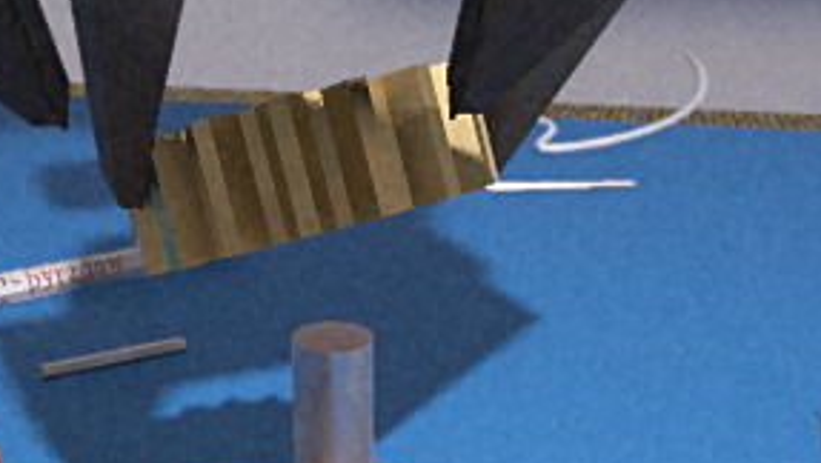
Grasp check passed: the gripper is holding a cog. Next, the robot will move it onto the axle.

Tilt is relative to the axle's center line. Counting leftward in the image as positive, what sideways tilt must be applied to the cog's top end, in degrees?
-14°
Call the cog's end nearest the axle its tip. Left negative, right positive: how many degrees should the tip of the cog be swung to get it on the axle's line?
-14°
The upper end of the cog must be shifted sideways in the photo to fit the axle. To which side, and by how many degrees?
Right, 14°
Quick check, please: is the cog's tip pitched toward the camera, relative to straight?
Yes
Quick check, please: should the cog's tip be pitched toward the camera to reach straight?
No
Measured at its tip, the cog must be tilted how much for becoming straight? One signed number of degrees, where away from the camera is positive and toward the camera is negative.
+16°
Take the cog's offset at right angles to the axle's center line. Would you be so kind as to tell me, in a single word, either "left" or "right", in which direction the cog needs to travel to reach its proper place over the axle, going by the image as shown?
right
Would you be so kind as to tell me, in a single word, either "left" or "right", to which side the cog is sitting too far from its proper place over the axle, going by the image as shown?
left
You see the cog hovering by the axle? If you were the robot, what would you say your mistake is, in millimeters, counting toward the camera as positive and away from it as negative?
+2.7 mm
